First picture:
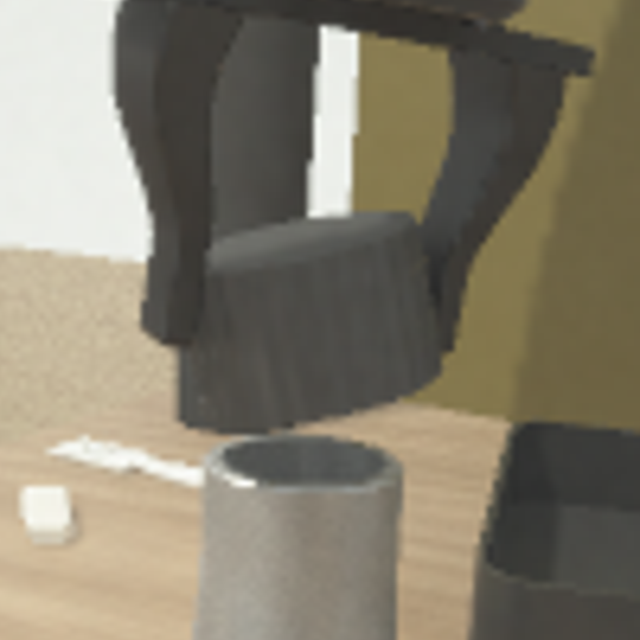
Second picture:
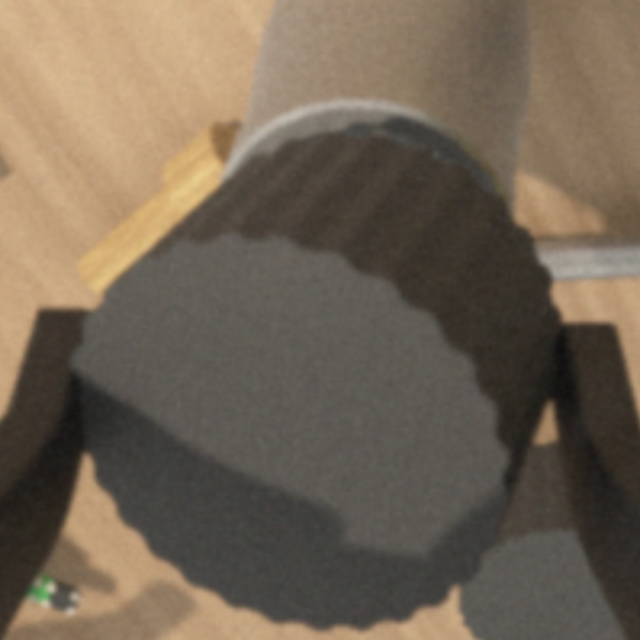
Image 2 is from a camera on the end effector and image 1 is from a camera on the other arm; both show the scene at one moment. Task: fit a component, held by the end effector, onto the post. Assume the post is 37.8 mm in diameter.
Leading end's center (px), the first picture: [321, 387]
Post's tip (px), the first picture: [304, 459]
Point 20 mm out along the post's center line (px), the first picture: [309, 354]
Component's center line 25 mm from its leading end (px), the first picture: [295, 255]
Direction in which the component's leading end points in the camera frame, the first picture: [0.19, 0.89, 0.41]
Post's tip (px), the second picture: [361, 242]
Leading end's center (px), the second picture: [366, 319]
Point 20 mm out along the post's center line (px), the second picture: [343, 337]
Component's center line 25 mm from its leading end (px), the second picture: [288, 435]
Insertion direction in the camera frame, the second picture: [0.11, -0.52, 0.85]
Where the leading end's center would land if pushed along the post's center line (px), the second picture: [377, 253]
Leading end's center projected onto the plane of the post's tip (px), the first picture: [317, 460]
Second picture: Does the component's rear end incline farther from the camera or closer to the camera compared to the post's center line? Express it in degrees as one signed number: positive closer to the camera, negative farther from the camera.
5
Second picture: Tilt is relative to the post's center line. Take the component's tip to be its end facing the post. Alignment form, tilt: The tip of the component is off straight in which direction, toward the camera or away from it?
The tip is off straight by 5° away from the camera.
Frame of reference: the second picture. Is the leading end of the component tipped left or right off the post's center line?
Right
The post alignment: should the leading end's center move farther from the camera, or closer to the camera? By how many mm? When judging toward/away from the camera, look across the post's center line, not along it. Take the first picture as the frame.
Farther, 0.2 mm
